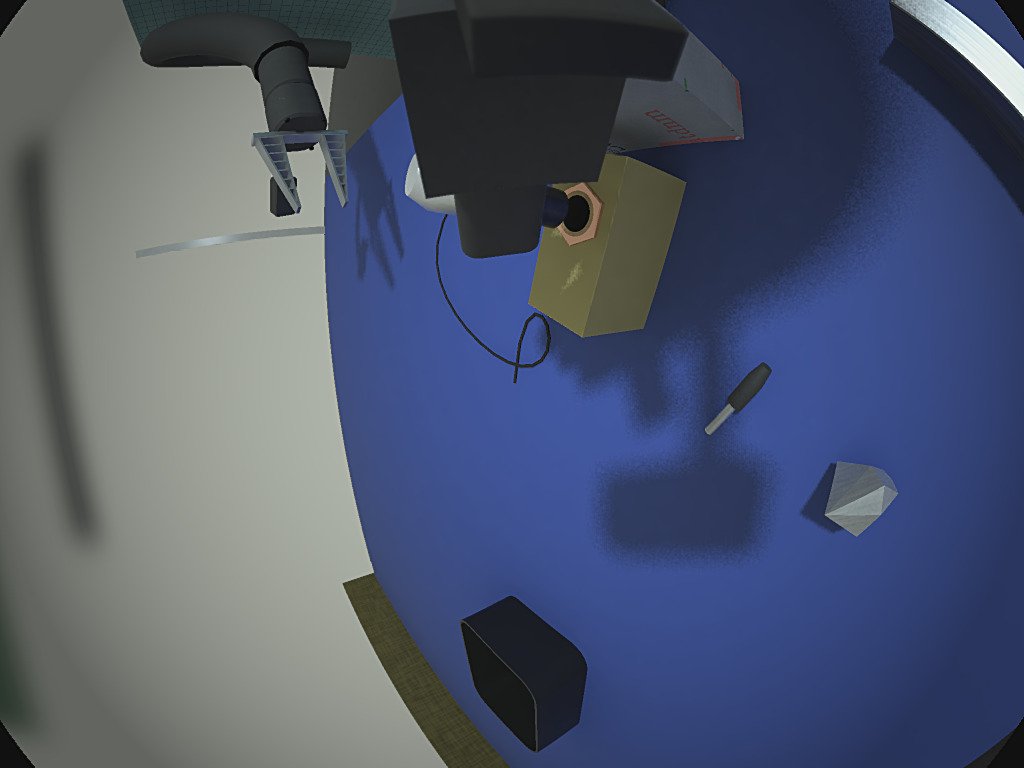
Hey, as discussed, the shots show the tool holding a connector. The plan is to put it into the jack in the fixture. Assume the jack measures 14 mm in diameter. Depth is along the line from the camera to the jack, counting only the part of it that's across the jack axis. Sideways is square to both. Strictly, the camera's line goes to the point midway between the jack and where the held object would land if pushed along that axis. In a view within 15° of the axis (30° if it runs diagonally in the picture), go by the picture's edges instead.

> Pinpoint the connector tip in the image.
(560, 210)
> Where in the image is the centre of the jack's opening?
(575, 213)
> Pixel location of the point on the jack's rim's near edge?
(589, 215)
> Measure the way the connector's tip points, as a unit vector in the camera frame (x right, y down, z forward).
[0.86, 0.00, 0.52]
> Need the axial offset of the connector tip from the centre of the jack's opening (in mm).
14.8 mm
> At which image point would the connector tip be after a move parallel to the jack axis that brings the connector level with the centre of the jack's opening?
(590, 215)
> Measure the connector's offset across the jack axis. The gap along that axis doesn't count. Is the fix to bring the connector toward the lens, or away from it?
Away from the lens, 7.4 mm.
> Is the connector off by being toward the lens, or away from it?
Toward the lens, 7.4 mm.
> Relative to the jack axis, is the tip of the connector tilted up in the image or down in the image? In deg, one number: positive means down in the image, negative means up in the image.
7
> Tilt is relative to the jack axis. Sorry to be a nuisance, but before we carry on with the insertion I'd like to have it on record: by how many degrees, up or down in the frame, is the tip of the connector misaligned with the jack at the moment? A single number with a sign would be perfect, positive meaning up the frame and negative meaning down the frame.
-7°
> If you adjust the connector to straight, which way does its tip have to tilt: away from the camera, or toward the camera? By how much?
Away from the camera, 8 degrees
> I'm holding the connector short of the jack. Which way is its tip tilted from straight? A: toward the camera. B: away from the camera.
A
